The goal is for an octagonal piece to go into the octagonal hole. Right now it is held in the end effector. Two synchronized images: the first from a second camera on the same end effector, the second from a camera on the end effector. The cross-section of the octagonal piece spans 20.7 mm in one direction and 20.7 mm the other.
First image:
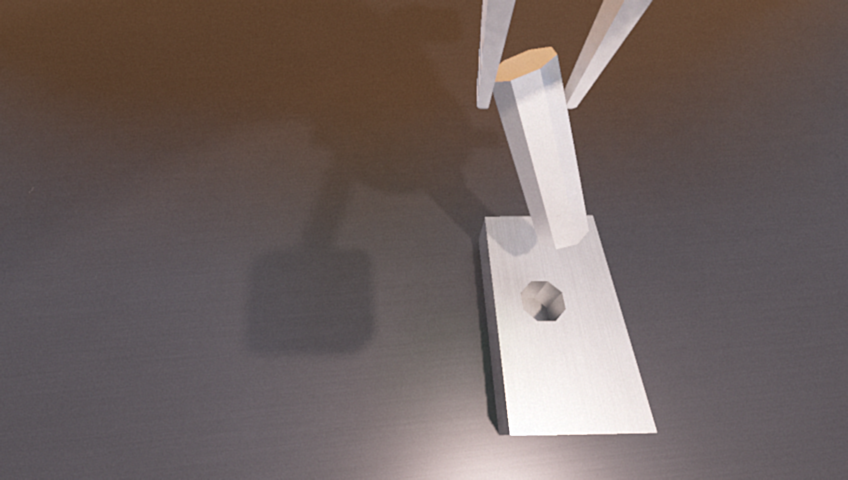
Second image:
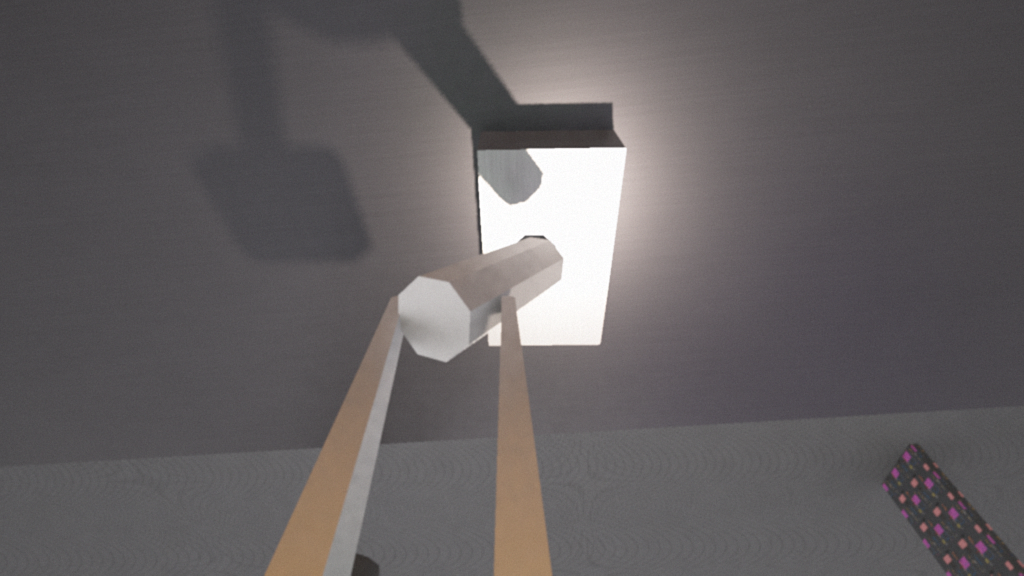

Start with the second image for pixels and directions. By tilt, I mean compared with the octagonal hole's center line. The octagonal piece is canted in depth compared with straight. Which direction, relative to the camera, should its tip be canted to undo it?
Toward the camera
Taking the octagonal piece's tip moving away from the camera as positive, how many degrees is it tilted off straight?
22.9°
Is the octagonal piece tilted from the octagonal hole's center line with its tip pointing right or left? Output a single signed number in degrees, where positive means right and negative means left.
21.7
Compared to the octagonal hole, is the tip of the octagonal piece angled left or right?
Right.
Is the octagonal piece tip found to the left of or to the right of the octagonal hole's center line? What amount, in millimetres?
1 mm right
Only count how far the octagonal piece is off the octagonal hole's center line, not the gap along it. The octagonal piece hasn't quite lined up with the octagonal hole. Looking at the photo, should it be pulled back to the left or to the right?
It should be pulled back to the left.
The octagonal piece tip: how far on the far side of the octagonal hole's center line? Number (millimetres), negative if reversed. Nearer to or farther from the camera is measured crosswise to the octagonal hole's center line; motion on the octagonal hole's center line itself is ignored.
-18
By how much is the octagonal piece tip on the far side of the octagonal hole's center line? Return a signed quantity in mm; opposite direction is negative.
-18
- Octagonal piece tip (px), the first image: [561, 230]
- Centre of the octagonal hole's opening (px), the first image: [543, 300]
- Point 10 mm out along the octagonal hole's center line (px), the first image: [549, 293]
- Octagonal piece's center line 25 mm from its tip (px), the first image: [550, 185]
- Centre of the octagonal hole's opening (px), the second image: [533, 254]
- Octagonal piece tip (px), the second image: [538, 264]
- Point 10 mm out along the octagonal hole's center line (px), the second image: [534, 265]
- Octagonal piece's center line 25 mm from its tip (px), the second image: [512, 278]
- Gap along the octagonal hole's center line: 39 mm
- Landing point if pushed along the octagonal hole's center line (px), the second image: [533, 220]
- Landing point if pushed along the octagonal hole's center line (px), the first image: [536, 267]
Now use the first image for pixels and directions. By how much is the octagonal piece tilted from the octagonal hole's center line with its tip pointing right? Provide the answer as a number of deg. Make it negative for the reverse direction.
23.8
